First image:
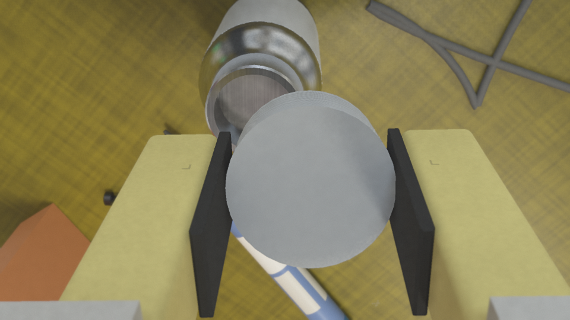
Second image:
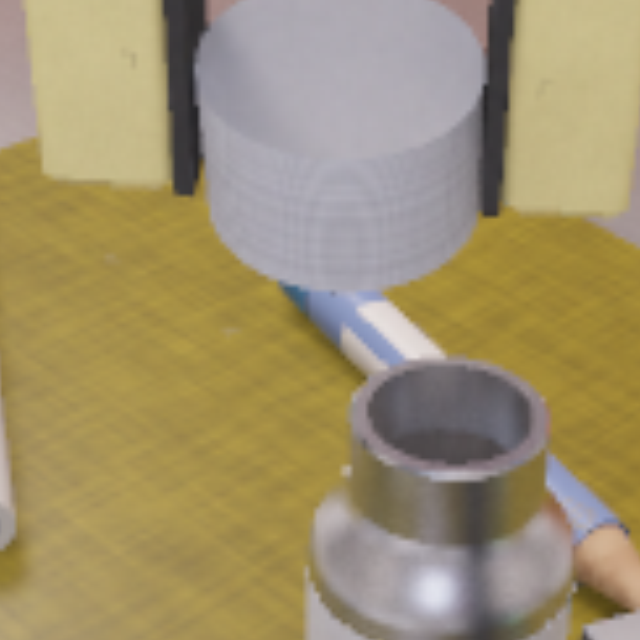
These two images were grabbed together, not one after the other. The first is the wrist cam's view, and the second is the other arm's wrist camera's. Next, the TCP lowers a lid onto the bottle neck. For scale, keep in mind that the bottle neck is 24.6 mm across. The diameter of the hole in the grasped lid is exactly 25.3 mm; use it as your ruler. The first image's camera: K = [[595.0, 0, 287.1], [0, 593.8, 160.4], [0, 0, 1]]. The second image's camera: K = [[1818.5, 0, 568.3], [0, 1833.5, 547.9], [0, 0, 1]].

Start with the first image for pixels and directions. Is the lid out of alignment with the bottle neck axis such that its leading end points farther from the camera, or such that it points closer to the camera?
farther
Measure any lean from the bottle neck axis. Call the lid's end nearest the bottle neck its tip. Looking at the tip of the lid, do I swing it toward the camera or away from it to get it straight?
Toward
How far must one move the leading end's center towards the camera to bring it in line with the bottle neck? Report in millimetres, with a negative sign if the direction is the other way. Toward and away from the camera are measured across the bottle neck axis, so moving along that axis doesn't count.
-1.8
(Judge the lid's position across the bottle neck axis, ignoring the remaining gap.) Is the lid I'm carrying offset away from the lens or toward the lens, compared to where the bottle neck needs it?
It's offset toward the lens.
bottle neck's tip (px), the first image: (254, 113)
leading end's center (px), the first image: (308, 162)
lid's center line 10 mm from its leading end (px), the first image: (309, 176)
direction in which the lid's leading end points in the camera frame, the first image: [0.01, -0.26, 0.97]
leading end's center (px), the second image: (345, 199)
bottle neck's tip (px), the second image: (450, 412)
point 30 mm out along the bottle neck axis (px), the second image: (463, 191)
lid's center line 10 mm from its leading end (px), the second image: (343, 126)
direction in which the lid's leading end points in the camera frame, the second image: [-0.07, 0.62, 0.78]
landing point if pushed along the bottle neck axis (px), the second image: (342, 408)
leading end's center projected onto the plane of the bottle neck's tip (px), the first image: (307, 111)
